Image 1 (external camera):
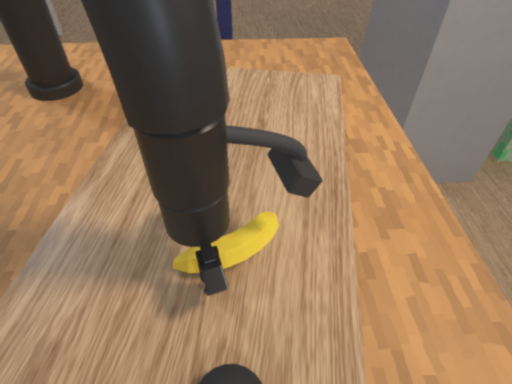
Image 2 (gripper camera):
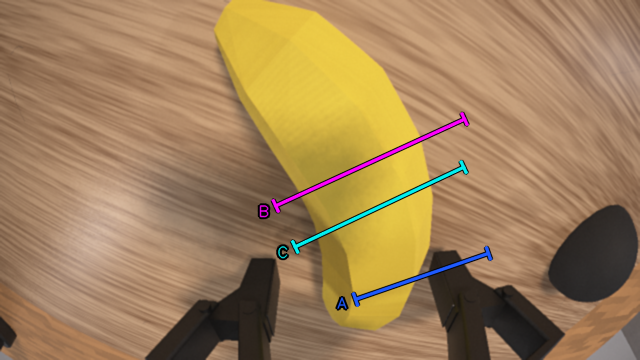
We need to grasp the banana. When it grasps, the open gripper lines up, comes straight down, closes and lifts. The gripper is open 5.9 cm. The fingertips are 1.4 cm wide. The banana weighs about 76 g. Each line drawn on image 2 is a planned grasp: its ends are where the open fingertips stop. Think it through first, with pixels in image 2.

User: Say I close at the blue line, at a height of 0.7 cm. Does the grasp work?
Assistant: Open fingertips: (355, 299) and (488, 253)
Way in: a finger hits the banana at (352, 327).
Answer: No.
